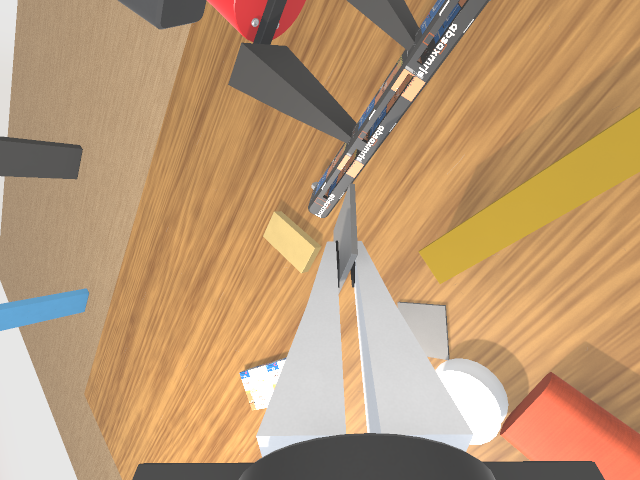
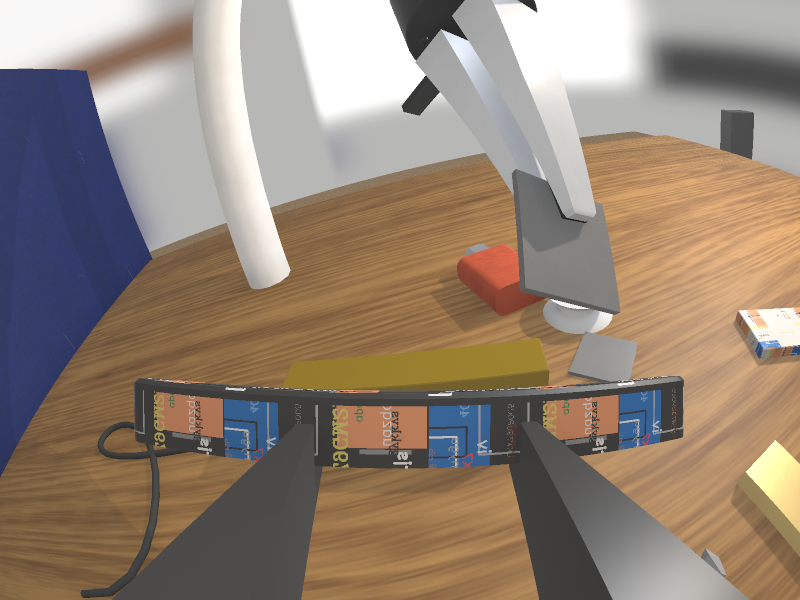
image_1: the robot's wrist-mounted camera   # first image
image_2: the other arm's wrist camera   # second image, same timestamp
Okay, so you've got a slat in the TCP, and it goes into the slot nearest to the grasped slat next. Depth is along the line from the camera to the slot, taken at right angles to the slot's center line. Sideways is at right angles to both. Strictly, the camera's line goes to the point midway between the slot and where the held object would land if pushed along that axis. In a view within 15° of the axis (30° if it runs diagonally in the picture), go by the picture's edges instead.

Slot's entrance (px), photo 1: (340, 175)
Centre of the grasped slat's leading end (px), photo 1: (343, 209)
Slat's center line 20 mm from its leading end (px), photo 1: (343, 236)
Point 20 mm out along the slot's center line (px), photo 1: (336, 194)
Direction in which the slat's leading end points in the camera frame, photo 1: [0.03, -0.80, 0.60]
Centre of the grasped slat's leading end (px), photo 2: (575, 303)
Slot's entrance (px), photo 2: (580, 385)
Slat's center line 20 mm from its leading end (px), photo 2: (569, 248)
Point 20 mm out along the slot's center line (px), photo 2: (578, 318)
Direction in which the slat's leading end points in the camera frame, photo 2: [-0.09, 0.93, -0.37]
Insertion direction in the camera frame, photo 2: [0.00, 0.98, -0.18]
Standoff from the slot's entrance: 25.9 mm
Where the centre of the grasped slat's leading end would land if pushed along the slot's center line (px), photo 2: (578, 384)
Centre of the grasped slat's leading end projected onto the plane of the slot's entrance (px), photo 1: (347, 184)

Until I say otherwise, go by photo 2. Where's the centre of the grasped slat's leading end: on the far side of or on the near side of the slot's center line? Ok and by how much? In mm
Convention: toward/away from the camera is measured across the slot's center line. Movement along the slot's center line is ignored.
7.5 mm to the far side

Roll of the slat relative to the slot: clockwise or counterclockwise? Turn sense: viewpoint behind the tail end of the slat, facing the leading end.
Counterclockwise

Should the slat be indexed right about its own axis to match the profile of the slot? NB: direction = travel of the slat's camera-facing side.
No

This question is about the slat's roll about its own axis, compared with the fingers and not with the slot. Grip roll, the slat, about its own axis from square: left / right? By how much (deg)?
12° left

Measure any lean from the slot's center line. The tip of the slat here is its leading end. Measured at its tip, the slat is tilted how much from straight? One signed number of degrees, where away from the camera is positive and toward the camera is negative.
-12°

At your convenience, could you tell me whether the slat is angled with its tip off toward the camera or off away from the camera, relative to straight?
Toward

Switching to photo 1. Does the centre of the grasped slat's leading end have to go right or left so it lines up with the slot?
Left

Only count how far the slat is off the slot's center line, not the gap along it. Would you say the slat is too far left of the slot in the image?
No
